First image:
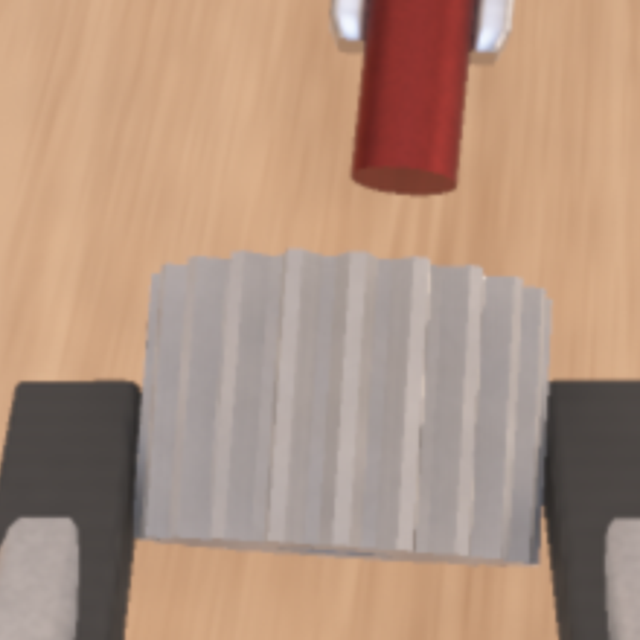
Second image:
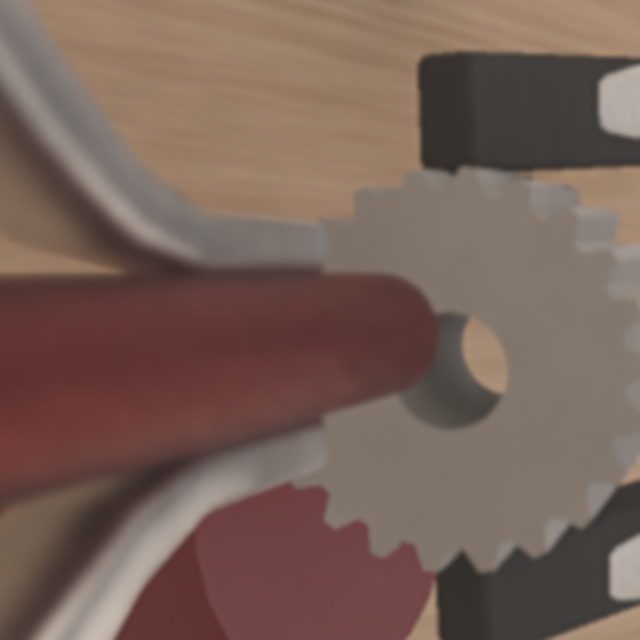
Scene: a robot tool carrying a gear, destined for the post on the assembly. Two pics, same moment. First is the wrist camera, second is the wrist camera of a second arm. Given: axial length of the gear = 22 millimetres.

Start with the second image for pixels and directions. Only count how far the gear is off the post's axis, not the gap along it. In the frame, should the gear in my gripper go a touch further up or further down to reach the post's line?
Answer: up

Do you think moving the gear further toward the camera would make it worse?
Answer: Yes

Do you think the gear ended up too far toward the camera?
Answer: Yes

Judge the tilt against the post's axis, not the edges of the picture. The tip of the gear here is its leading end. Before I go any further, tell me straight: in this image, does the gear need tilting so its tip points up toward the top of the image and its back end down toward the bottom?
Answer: Yes
